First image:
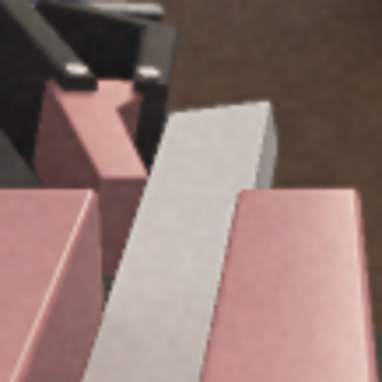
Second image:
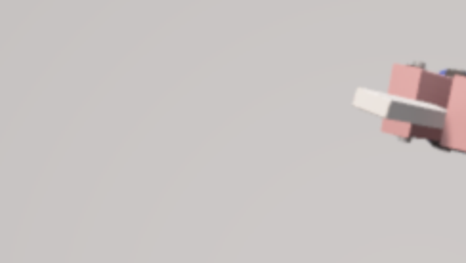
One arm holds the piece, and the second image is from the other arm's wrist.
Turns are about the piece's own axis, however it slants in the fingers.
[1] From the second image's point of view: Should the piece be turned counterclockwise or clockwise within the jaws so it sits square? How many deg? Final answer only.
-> counterclockwise, 8 deg

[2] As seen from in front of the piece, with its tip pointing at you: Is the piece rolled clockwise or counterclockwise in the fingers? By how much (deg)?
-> clockwise, 8 deg

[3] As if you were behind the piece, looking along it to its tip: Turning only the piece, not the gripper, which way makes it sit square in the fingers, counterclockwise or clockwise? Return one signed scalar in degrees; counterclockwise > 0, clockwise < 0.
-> -8

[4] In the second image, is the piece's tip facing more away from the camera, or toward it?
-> toward
